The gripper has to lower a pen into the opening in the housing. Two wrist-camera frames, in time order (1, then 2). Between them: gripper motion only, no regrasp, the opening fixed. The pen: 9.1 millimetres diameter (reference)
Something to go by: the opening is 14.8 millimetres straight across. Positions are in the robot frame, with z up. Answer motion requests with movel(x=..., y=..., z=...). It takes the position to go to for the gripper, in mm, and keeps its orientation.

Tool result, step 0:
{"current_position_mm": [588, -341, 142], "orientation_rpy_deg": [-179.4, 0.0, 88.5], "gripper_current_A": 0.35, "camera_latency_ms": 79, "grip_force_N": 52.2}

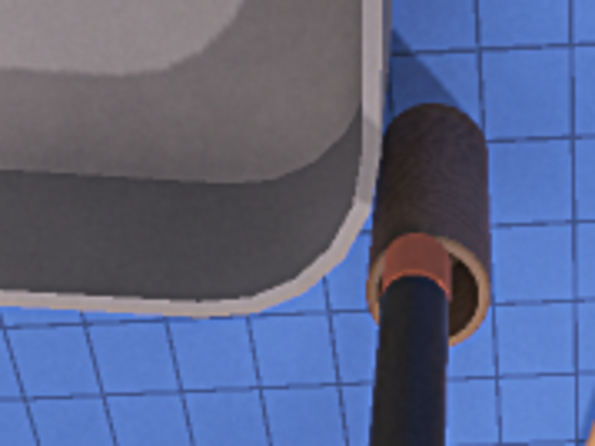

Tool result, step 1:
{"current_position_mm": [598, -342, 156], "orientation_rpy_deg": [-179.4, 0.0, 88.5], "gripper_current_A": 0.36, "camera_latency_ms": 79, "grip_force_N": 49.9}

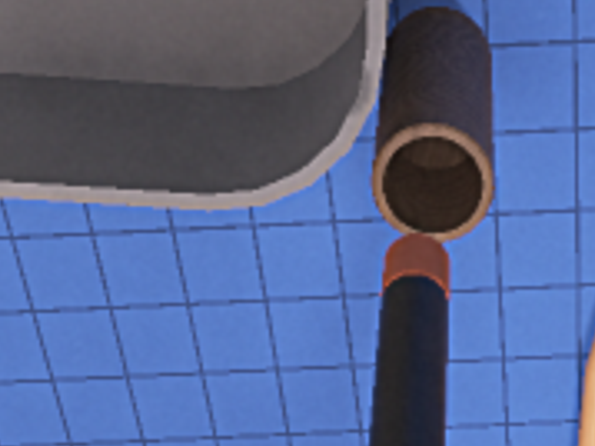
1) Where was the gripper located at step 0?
[588, -341, 142]
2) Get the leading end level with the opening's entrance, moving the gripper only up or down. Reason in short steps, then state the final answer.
Now at [598, -342, 156]
Move by [0, 0, -23]
x: 598 + 0 = 598
y: -342 + 0 = -342
z: 156 - 23 = 133
Final answer: movel(x=598, y=-342, z=133)
